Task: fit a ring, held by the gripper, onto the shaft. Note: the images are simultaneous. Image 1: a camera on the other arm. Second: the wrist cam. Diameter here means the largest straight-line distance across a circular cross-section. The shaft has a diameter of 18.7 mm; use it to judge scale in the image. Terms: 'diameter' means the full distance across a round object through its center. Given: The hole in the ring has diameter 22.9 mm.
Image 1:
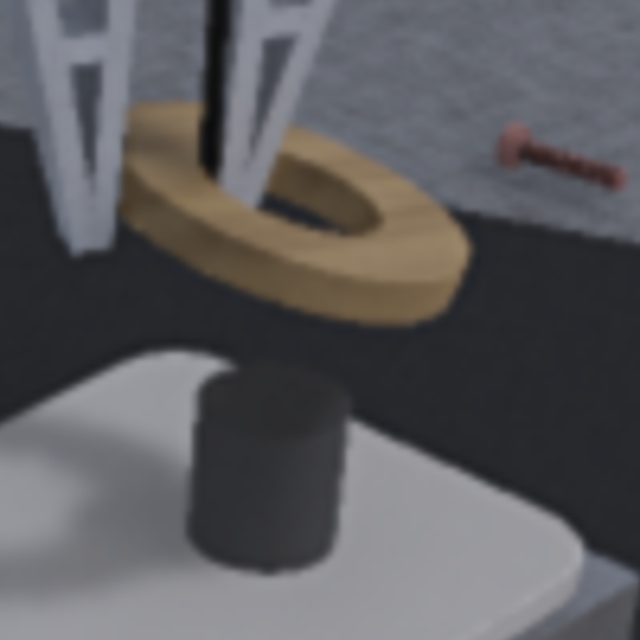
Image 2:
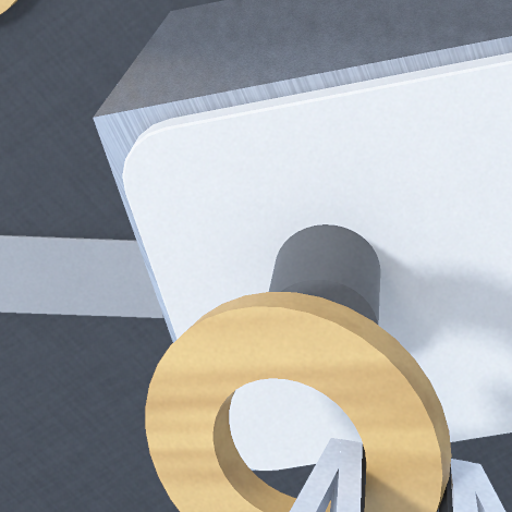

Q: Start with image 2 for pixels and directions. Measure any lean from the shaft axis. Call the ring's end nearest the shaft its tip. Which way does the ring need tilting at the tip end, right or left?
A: Left
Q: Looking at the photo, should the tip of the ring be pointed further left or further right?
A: It should be pointed further left.
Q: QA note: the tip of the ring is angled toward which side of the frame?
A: Right
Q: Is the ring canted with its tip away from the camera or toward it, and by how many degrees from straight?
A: Tip away from the camera, 4.4°
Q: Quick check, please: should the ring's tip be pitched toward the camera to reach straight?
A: Yes
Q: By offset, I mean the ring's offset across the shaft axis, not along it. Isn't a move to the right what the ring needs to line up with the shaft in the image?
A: Yes
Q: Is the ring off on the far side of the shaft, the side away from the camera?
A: Yes
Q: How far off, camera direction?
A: 4.3 mm too far from the camera.
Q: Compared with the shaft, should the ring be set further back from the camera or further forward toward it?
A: Further forward
